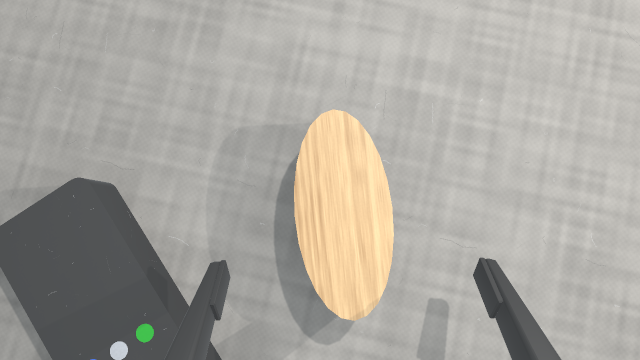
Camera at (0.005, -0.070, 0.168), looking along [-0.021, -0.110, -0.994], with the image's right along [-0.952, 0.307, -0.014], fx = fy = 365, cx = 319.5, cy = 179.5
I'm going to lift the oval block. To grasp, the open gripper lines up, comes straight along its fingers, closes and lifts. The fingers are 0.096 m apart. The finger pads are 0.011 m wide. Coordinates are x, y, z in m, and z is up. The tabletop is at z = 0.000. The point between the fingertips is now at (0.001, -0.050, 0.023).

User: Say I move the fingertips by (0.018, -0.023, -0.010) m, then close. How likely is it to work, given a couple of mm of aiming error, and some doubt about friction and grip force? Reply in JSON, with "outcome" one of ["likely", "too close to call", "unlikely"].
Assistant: {"outcome": "likely"}

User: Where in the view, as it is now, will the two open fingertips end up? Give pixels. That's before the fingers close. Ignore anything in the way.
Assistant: (179, 224) and (406, 222)

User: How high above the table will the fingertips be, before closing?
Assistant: 0.013 m
